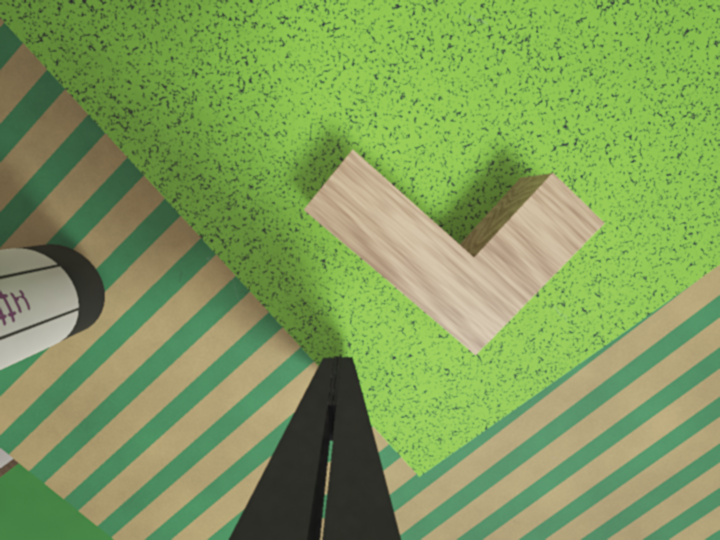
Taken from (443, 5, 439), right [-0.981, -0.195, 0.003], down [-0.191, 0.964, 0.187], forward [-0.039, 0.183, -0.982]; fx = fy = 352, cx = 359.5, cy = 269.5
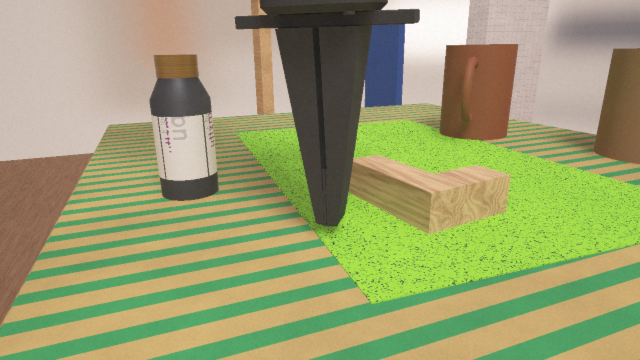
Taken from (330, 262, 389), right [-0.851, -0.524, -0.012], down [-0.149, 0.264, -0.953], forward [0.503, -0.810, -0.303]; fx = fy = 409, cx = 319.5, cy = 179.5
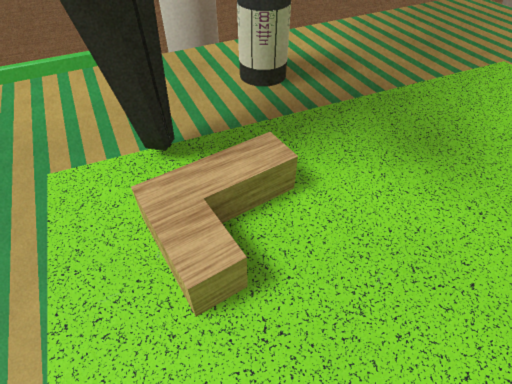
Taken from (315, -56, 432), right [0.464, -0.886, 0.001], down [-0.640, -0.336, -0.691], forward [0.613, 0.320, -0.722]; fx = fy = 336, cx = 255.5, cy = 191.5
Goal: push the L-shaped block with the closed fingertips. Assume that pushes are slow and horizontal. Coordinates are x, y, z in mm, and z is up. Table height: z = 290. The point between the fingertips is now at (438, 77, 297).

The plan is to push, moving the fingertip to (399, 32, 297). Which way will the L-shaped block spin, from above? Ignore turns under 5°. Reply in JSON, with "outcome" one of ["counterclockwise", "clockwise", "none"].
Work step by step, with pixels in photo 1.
The push goes from (338, 370) to (450, 289).
In photo 1, it goes mostly right.
The center of mass is at (447, 248).
The push's line passes below the center of mass.
Pushing right, below the center of mass, turns it counterclockwise.
Answer: {"outcome": "counterclockwise"}

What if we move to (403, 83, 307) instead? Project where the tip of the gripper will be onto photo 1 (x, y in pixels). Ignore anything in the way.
(418, 410)

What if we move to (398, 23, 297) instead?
(458, 268)

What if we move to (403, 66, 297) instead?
(423, 363)

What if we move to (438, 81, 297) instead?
(336, 378)
